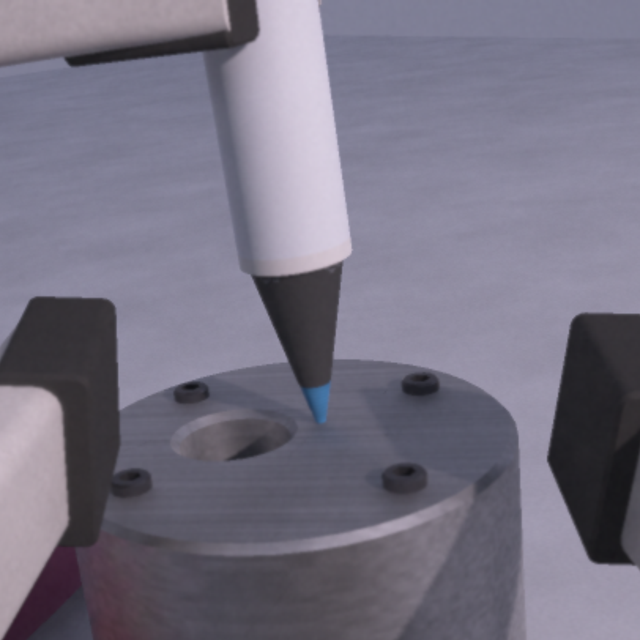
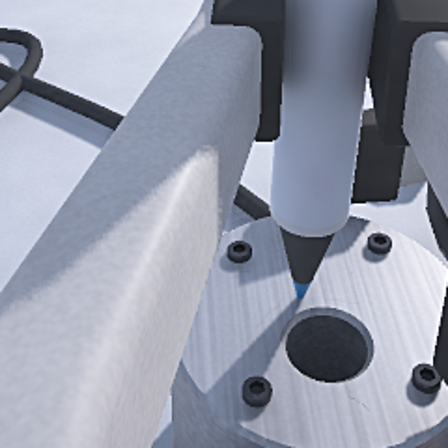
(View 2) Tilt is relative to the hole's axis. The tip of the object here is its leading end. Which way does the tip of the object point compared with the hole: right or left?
Left

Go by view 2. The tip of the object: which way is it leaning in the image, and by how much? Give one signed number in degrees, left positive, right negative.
2°

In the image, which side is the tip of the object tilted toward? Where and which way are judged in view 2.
Left

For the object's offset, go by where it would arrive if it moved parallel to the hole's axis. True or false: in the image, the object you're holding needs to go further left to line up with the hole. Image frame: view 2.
False

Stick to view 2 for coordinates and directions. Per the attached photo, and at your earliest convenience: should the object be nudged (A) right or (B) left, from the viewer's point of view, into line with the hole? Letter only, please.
A

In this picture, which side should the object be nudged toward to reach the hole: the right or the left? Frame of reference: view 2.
It should be nudged toward the right.

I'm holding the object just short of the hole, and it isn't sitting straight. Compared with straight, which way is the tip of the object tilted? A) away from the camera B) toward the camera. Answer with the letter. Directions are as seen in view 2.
A

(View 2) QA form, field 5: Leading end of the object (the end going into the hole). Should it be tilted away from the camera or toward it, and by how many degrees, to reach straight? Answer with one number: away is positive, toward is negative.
-2°

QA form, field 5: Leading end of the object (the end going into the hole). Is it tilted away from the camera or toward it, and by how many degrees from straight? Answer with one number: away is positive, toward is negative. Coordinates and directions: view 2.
2°

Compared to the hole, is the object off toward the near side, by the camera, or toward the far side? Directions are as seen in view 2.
Toward the far side, 11.0 mm.

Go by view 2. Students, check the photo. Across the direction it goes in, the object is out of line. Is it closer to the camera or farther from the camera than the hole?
Farther
